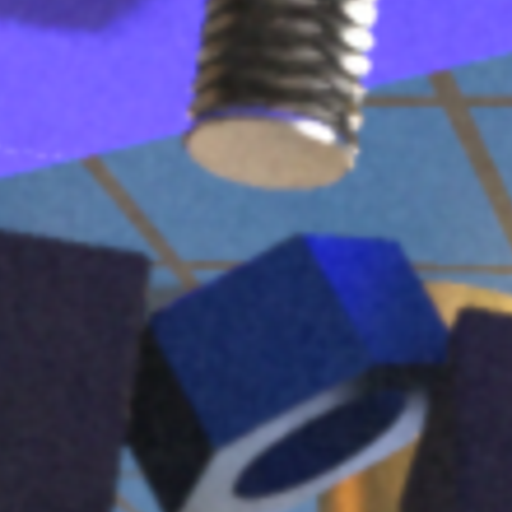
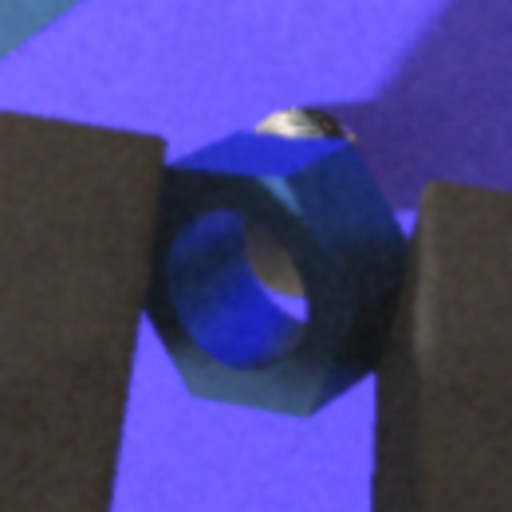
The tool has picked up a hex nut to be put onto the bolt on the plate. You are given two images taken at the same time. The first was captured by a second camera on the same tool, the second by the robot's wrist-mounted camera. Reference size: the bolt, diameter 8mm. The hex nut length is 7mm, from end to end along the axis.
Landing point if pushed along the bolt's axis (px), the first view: (268, 176)
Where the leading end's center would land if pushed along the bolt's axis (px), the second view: (306, 202)
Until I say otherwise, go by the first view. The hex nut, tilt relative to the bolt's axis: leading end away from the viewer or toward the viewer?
Away
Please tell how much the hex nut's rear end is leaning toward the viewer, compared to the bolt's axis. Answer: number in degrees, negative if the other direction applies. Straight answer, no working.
5
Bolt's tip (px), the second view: (303, 240)
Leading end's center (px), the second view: (308, 248)
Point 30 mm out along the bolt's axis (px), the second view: (316, 509)
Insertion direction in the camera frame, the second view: [0.01, -0.29, 0.96]
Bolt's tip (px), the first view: (267, 155)
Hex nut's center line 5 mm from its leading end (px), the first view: (300, 411)
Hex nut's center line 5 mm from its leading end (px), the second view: (254, 279)
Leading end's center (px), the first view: (248, 316)
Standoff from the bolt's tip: 7 mm
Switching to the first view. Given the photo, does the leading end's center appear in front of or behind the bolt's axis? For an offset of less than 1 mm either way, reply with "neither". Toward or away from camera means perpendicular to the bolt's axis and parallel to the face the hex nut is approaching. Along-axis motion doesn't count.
Behind
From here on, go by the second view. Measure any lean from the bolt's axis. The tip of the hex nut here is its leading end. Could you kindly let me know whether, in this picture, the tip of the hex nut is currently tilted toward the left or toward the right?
The tip is tilted toward the right.
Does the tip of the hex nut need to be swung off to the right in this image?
No.
